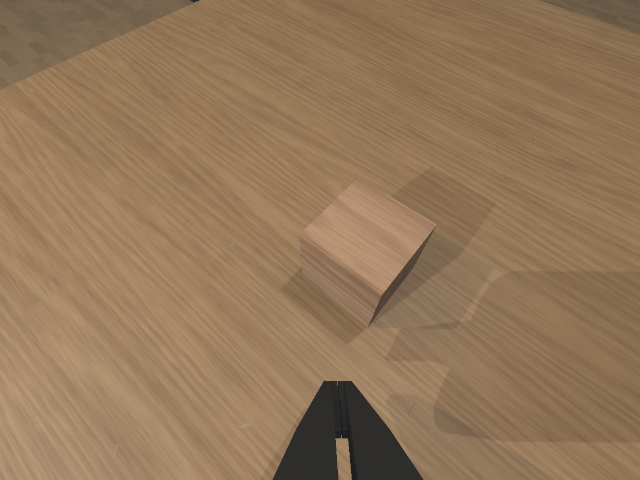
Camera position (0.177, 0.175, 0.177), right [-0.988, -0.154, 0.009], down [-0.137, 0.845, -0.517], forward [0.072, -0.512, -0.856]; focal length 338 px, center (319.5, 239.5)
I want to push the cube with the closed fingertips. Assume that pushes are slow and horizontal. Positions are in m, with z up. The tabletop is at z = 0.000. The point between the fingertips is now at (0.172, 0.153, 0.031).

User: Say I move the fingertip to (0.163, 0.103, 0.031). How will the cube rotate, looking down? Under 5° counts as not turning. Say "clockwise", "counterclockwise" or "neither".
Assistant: counterclockwise
